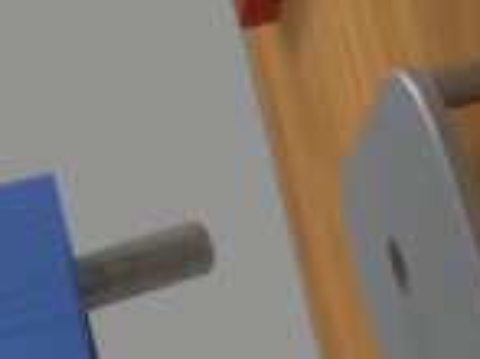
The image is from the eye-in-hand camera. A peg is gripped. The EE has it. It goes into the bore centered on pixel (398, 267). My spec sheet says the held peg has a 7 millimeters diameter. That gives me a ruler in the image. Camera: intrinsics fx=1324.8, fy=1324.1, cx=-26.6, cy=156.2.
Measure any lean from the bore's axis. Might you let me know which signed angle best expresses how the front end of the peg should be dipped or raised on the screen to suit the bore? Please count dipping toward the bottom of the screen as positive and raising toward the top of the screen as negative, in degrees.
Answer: +5°
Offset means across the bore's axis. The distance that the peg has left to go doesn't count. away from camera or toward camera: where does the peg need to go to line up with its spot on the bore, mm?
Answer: away from camera, 3 mm
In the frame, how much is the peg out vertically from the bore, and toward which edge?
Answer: 8 mm, toward the top edge
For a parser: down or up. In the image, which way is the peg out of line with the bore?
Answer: up
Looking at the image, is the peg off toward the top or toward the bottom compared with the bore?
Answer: It's off toward the top of the image.
